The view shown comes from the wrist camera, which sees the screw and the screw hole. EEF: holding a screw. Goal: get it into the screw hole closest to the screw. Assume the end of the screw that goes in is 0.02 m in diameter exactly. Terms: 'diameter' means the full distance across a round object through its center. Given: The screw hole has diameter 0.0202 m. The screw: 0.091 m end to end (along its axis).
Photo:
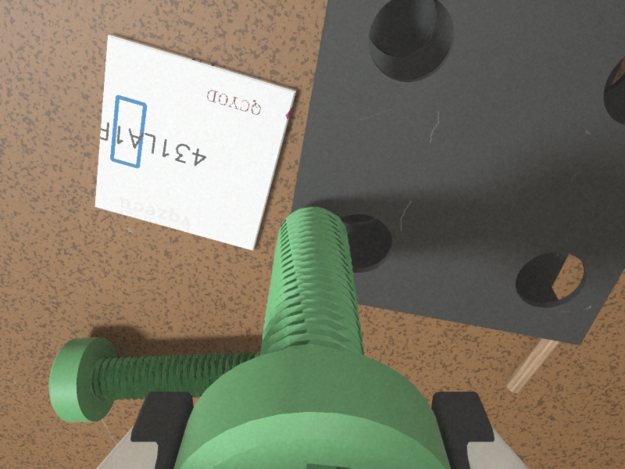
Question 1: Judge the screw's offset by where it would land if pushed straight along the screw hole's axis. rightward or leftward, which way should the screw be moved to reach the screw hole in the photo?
rightward
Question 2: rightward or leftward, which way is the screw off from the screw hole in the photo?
leftward
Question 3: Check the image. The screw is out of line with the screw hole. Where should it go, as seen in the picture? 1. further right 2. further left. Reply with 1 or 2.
1
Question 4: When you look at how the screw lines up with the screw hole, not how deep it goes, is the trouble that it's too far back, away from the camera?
No
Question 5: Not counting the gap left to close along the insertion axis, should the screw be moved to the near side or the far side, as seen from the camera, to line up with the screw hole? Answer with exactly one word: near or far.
far
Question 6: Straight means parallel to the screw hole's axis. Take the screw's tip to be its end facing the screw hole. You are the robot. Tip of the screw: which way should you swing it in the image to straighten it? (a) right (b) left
a
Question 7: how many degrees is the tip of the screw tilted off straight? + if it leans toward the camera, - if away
-6°
